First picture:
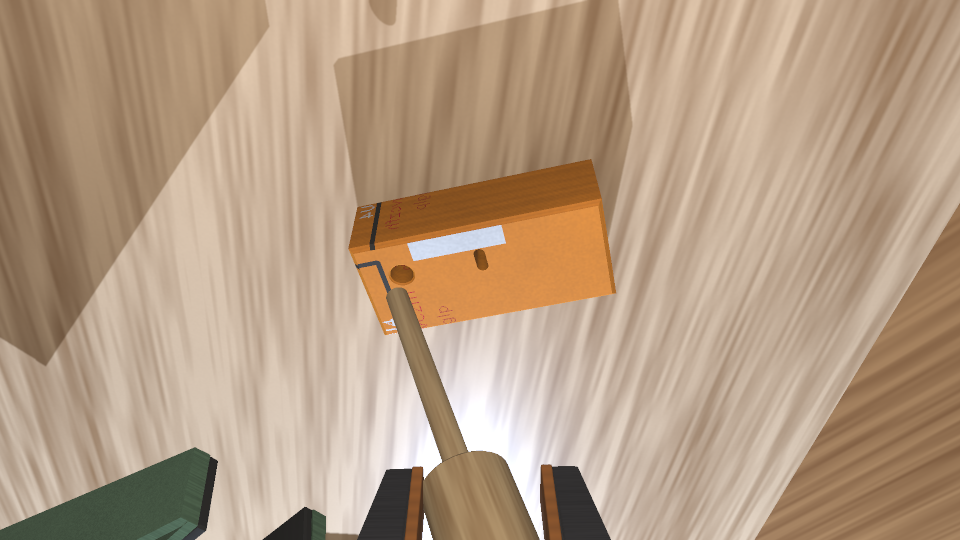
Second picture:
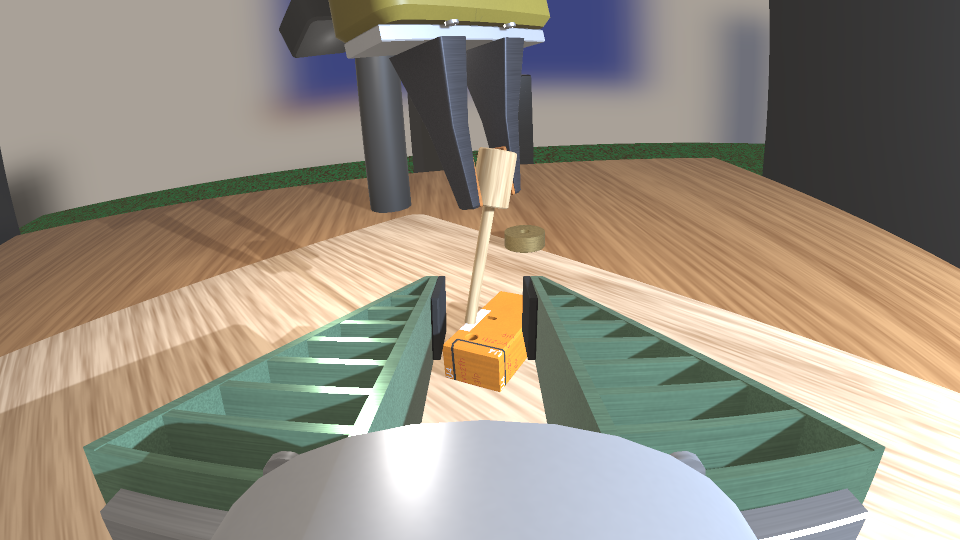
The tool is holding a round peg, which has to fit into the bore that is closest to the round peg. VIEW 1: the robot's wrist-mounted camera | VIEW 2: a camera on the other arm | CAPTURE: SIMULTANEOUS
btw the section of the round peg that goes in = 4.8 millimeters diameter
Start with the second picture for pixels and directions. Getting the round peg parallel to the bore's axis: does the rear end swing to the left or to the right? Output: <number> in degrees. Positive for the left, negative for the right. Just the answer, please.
+12.7
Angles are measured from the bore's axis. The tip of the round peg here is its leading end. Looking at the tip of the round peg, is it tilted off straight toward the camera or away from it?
Toward
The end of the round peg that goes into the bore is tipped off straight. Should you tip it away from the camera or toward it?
away
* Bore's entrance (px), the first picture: [401, 275]
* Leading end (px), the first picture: [397, 296]
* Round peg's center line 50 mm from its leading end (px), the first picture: [465, 483]
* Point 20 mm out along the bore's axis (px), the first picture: [394, 336]
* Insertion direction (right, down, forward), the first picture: [-0.01, -0.61, 0.79]
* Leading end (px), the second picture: [469, 322]
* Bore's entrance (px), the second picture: [471, 336]
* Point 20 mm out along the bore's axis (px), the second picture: [468, 294]
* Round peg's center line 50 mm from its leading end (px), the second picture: [489, 203]
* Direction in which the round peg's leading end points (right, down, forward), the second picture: [-0.16, 0.97, 0.19]
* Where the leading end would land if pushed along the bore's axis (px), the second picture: [471, 337]
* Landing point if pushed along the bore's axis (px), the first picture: [399, 275]
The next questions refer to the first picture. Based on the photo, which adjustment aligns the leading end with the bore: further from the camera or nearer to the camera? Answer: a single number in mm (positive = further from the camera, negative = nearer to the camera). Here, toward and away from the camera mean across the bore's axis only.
-0.2
